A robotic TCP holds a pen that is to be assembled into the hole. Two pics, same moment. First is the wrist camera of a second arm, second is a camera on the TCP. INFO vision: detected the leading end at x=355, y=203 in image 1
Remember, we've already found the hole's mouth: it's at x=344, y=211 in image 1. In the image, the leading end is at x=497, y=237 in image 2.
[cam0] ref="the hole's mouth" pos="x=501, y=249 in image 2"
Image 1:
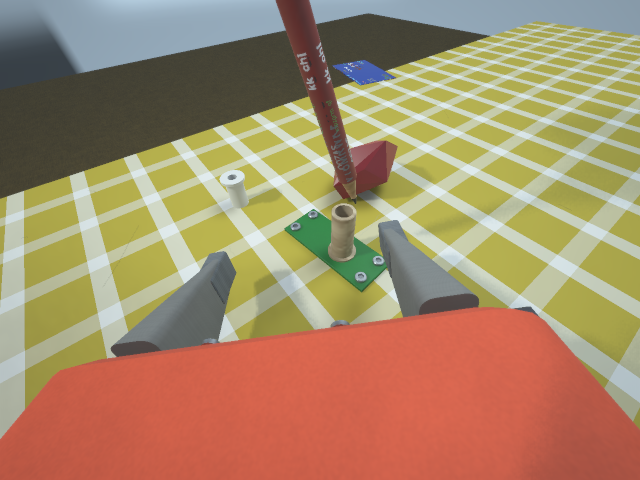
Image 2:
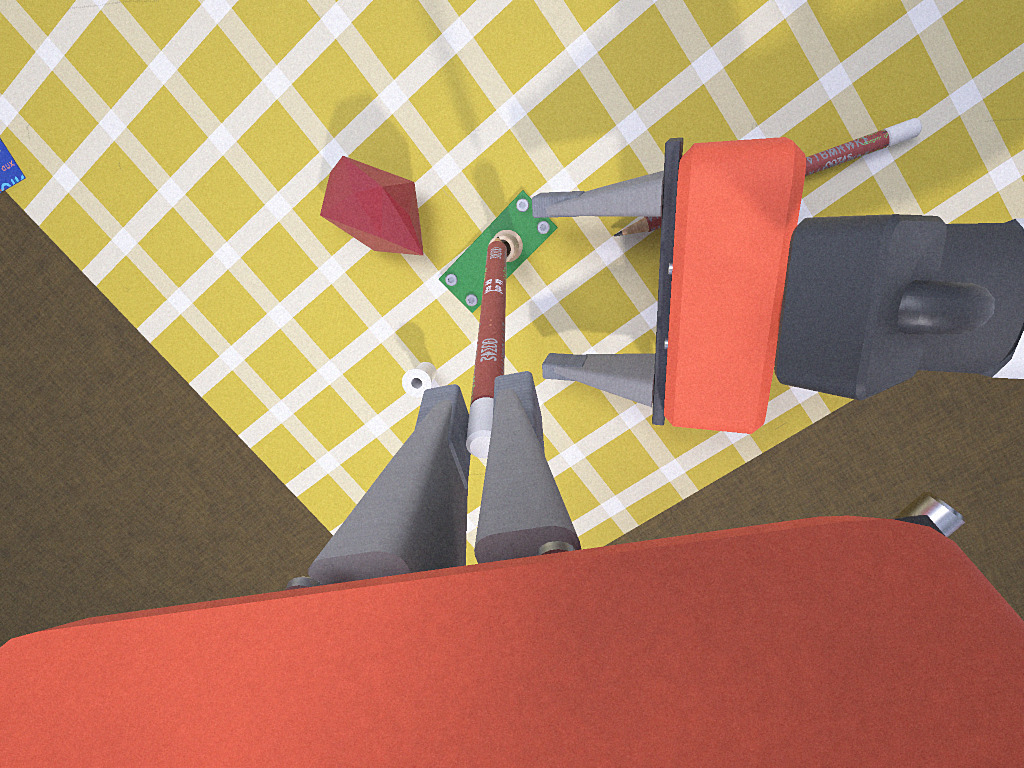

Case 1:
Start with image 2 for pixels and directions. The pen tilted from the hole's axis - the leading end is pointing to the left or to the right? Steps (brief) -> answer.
Leading end at x=497, y=237
50 mm back along its center line: x=495, y=279
If it were straight, that would be at x=484, y=241
The difference has a component of 9.8 px to the right
At about 2.59 px/mm, that's 9.8 / 2.59 = 3.8 mm
Its rear end leans asin(3.8 / 50) = 4° that way, so its leading end points to the left
So: Left
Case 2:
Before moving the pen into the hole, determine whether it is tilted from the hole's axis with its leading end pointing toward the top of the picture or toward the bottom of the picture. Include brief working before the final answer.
Leading end at x=497, y=237
50 mm back along its center line: x=495, y=279
If it were straight, that would be at x=484, y=241
The difference has a component of 38.0 px toward the bottom of the picture
At about 2.67 px/mm, that's 38.0 / 2.67 = 14.2 mm
Its rear end leans asin(14.2 / 50) = 16° that way, so its leading end points toward the top of the picture
So: Up
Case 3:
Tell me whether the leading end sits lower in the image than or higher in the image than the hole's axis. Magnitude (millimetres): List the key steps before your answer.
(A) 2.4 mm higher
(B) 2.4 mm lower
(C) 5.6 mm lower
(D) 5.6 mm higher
Leading end at x=497, y=237, hole at x=501, y=249
Gap along the axis ≈ 4.4 mm
Pushed straight in, it lands at x=498, y=237
Its miss has a component of 12.2 px toward the top of the picture
Scale that way ≈ 2.16 px/mm
Offset = 12.2 / 2.16 = 5.6 mm
So: D
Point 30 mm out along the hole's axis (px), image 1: x=346, y=159
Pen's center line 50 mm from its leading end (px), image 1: x=326, y=110
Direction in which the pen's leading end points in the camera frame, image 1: [0.32, 0.57, 0.76]
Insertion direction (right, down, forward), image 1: [0.03, 0.66, 0.75]
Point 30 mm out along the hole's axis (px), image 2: x=494, y=253
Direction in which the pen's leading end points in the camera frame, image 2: [0.00, -0.56, 0.83]
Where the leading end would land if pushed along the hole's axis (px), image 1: x=354, y=209
